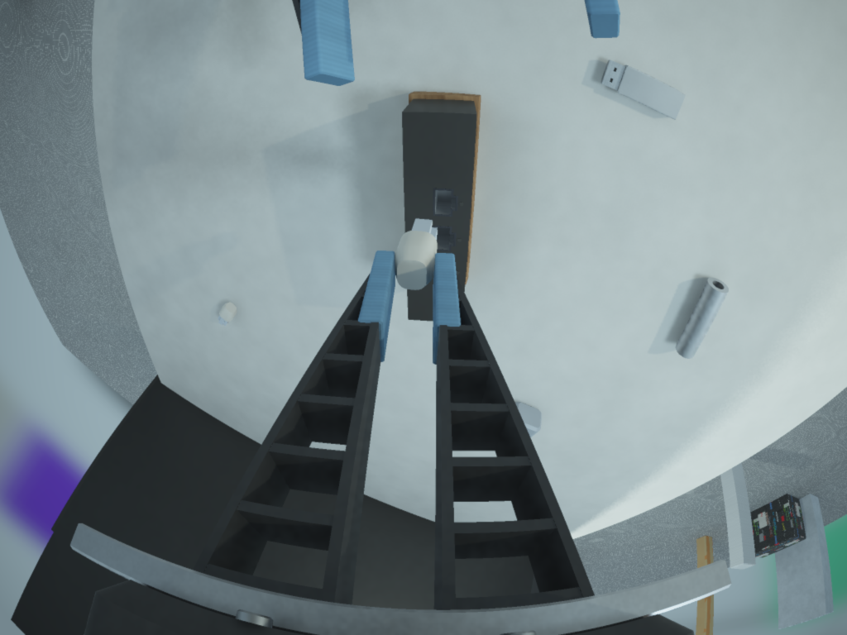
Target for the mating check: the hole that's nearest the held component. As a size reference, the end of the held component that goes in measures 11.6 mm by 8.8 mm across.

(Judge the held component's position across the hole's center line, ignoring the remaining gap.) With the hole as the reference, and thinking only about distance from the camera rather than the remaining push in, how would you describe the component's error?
Further from the camera than the target
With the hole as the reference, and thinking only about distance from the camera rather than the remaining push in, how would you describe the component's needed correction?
Closer to the camera
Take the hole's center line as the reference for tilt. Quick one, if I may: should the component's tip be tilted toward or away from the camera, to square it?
Toward
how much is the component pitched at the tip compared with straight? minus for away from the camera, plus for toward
-2°
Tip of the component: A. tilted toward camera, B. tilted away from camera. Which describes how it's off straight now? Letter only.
B
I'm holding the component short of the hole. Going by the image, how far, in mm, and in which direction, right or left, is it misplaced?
6.3 mm, left
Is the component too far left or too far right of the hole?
left
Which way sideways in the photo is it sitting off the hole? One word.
left
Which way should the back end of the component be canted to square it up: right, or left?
It should be canted right.
